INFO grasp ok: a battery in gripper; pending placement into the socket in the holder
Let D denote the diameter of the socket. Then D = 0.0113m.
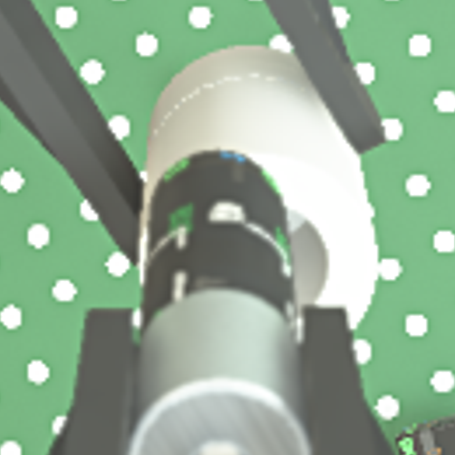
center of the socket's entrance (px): [258, 266]
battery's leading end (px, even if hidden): [217, 213]
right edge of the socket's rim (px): [330, 263]
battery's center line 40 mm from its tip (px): [219, 437]
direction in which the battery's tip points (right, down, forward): [-0.09, -0.36, 0.93]
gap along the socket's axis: 3.1 mm
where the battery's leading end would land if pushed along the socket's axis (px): [217, 198]
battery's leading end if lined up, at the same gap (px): [259, 282]

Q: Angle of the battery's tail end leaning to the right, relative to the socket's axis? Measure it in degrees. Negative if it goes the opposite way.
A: 0

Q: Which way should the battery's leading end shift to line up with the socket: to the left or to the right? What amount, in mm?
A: right, 3.0 mm

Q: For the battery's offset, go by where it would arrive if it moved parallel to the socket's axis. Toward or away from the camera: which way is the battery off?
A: Toward the camera

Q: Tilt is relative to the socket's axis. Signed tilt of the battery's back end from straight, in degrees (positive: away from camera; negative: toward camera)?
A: -3°

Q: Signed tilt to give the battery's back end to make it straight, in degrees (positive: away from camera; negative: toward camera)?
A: +3°
